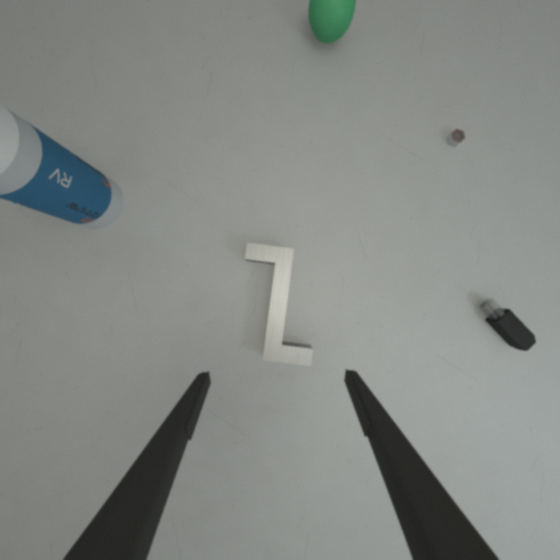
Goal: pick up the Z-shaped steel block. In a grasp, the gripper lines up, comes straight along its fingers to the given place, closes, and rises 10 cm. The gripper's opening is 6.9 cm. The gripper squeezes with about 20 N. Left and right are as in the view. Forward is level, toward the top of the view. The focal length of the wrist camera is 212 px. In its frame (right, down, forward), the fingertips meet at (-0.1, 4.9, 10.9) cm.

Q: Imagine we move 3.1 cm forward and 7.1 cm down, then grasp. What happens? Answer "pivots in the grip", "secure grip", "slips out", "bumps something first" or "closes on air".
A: closes on air

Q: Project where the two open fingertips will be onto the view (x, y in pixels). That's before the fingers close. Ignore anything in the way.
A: (237, 306) and (317, 305)

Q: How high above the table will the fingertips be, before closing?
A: 2.0 cm
